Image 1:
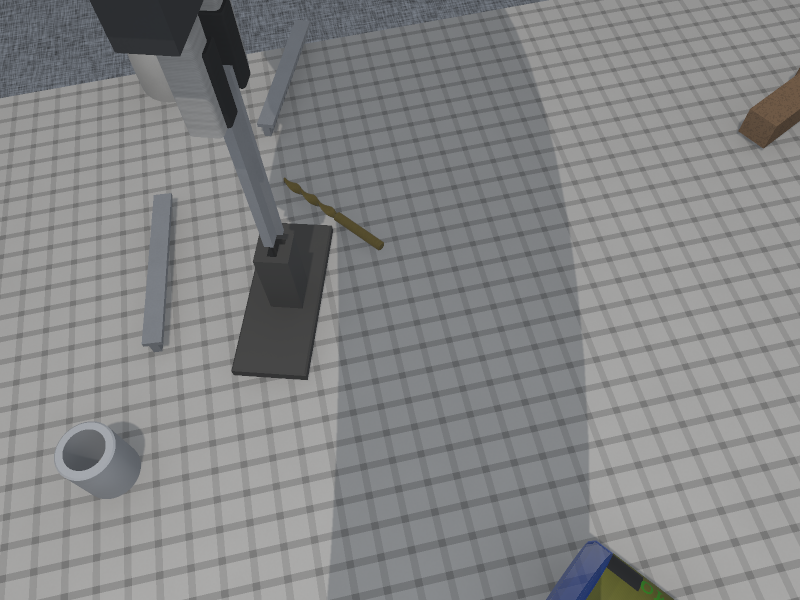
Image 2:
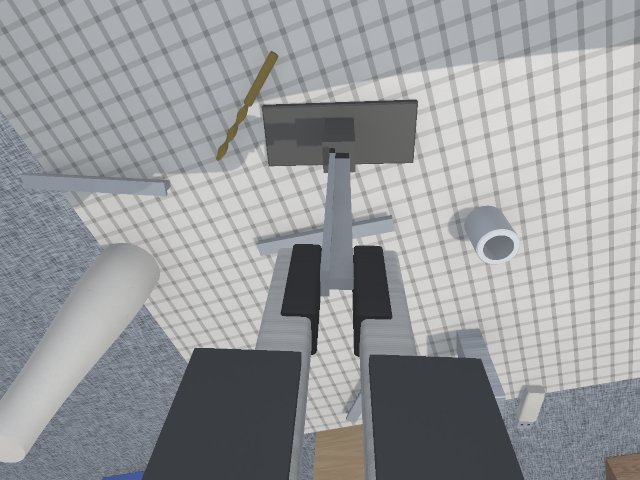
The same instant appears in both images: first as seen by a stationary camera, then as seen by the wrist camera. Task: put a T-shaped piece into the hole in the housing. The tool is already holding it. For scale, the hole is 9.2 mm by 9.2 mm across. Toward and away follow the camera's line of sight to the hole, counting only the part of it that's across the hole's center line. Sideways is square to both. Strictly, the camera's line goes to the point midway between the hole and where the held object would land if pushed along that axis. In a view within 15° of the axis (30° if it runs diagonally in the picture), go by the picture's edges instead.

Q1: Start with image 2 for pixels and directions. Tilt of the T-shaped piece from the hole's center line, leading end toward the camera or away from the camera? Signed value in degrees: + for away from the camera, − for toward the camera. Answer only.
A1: 0
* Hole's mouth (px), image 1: x=273, y=247
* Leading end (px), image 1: x=271, y=238
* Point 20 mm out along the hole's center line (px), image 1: x=263, y=219
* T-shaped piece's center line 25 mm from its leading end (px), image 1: x=257, y=200
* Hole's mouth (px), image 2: x=338, y=157
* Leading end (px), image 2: x=339, y=162
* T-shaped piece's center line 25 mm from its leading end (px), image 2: x=339, y=186
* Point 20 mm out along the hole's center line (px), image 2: x=338, y=175
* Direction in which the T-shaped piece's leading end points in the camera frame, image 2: [0.06, -0.52, 0.85]
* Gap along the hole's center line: 0.008 m
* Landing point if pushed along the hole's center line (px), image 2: x=339, y=156
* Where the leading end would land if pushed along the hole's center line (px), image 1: x=274, y=248
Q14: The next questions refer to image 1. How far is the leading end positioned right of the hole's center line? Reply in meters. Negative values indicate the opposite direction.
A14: 0.000
